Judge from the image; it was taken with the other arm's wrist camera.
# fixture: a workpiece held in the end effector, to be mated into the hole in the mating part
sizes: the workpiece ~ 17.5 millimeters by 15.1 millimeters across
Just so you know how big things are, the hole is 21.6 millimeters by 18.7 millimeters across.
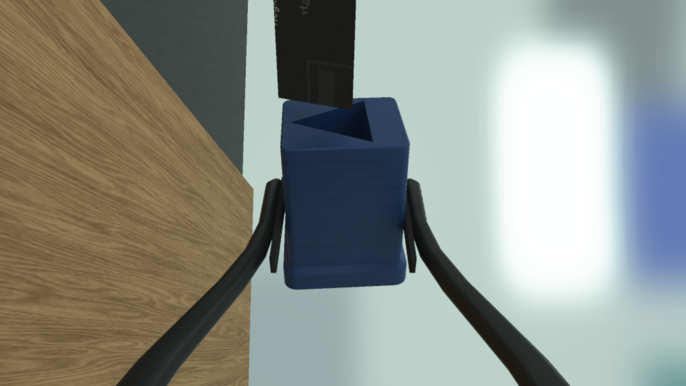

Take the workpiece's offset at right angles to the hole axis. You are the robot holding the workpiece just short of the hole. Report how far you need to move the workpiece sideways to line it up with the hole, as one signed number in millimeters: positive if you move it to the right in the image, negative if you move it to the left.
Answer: +4.5 mm

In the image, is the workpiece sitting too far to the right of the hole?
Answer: No

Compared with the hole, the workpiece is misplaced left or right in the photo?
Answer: Left

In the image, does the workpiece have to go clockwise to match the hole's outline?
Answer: Yes.

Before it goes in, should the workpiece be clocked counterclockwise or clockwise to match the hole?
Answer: clockwise

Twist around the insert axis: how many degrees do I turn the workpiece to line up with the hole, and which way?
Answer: 8°, clockwise

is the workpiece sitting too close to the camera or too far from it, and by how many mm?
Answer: too close to the camera, 2.1 mm

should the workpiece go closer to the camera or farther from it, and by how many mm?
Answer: farther from the camera, 2.1 mm

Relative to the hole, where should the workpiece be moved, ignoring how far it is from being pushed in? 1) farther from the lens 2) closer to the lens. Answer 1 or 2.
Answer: 1
